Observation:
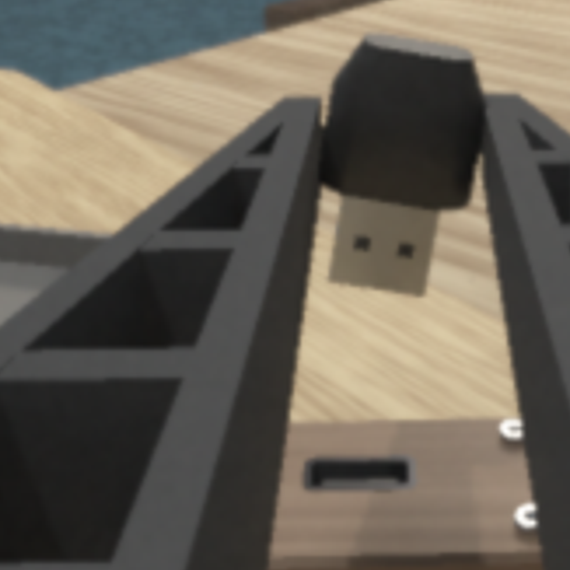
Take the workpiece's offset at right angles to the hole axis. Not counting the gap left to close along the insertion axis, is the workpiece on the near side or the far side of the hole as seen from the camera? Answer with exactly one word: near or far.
near
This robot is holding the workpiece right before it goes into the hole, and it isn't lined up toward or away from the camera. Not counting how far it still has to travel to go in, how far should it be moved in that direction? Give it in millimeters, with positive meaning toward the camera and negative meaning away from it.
-4 mm
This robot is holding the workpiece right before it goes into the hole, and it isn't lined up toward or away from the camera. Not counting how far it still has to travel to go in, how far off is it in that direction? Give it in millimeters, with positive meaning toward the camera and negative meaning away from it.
+4 mm
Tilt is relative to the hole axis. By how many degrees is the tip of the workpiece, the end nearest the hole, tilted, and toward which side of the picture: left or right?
11° to the left
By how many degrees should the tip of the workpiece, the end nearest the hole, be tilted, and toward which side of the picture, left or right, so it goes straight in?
11° to the right
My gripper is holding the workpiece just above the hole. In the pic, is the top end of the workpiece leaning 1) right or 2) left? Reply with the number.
1
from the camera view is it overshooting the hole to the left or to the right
to the right
